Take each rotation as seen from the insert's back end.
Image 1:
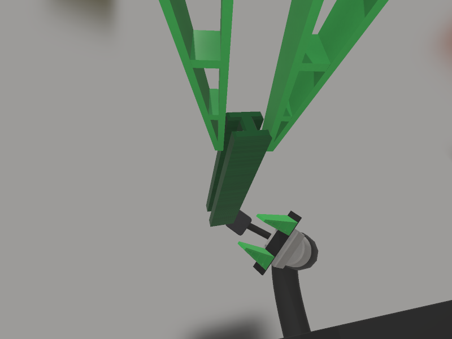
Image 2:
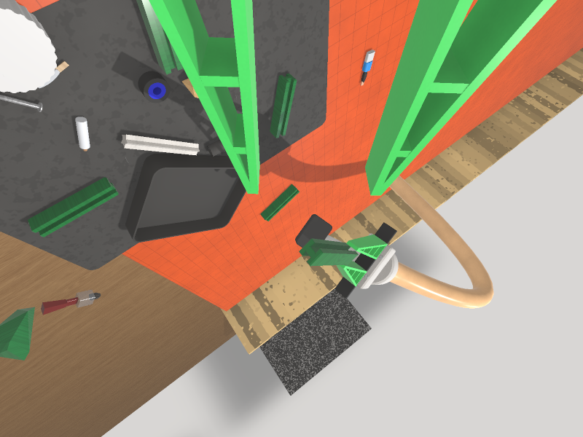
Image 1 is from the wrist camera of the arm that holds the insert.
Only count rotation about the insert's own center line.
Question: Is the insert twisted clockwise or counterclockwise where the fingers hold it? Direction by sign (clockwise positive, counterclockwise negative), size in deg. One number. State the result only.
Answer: -12
